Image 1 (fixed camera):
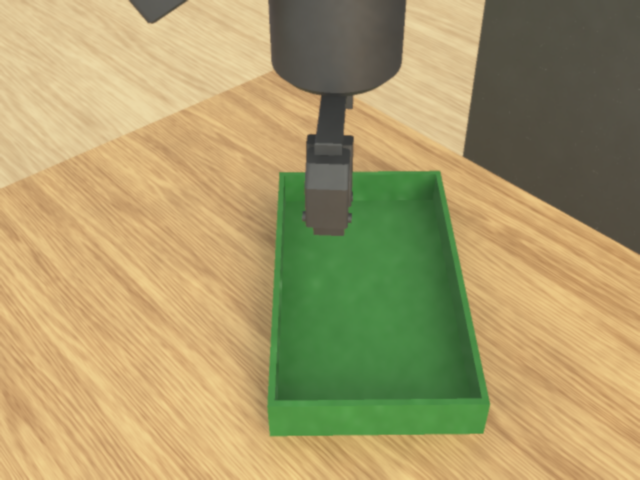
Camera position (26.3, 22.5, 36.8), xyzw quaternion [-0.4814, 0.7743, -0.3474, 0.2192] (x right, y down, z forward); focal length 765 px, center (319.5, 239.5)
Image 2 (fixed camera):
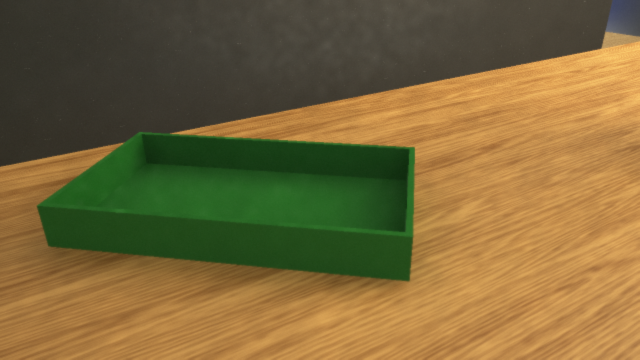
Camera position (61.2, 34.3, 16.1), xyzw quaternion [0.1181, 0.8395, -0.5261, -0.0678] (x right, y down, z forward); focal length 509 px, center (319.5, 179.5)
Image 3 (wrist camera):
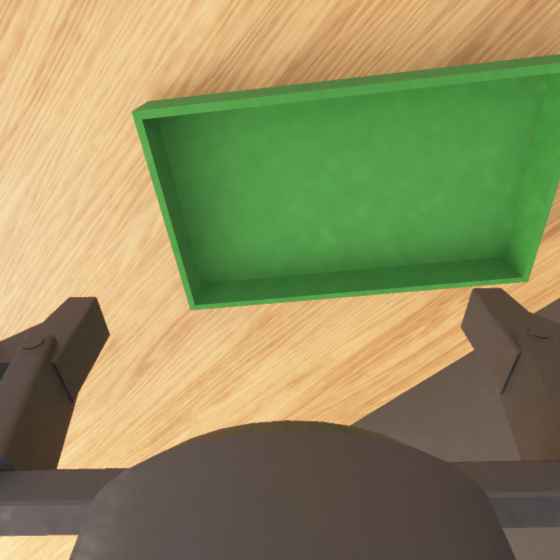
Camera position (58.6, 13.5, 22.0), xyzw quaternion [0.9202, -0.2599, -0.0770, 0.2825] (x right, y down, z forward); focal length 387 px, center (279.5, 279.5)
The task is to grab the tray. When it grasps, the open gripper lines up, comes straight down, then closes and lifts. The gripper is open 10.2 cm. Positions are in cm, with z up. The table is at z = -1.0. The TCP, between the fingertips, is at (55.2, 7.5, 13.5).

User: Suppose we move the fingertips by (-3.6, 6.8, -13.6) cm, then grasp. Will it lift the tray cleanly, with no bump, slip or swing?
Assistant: No.

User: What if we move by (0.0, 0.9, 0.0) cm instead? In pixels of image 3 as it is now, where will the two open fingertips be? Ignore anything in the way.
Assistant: (78, 294) and (455, 285)
